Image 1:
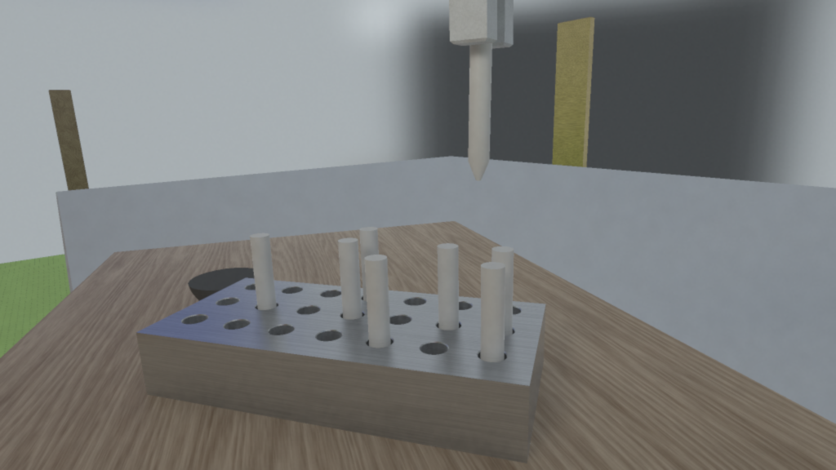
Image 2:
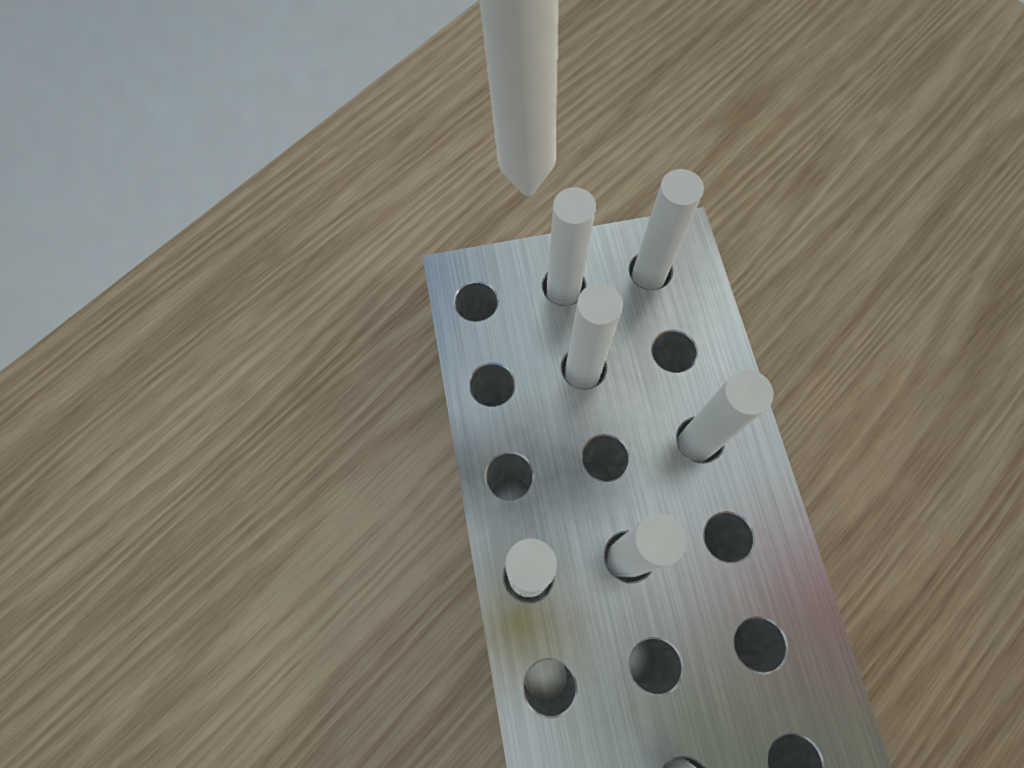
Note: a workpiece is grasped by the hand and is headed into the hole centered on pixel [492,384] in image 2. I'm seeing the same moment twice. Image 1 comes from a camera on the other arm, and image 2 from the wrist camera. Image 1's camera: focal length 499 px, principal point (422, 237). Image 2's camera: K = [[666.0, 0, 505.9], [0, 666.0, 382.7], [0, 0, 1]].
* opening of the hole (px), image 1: (460, 305)
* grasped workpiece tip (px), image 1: (478, 180)
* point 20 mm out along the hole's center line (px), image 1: (460, 269)
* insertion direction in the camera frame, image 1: [0.02, 0.97, 0.24]
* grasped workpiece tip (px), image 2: (528, 190)
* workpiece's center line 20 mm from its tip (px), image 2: (524, 110)
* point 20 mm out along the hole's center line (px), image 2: (488, 357)
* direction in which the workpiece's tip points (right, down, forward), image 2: [0.06, 0.33, 0.94]
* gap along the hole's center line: 0.0675 m
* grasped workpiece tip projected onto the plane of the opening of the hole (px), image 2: (525, 338)
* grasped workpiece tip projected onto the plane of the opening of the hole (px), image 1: (478, 315)
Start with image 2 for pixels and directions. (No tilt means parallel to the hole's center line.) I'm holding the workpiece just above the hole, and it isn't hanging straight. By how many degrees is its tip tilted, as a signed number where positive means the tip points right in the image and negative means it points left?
2°
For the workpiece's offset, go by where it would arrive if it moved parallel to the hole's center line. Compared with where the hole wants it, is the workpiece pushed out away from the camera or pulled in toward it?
Pushed out
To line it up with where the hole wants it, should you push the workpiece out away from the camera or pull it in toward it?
Pull in
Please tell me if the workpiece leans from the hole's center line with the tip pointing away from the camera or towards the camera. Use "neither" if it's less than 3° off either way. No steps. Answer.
neither
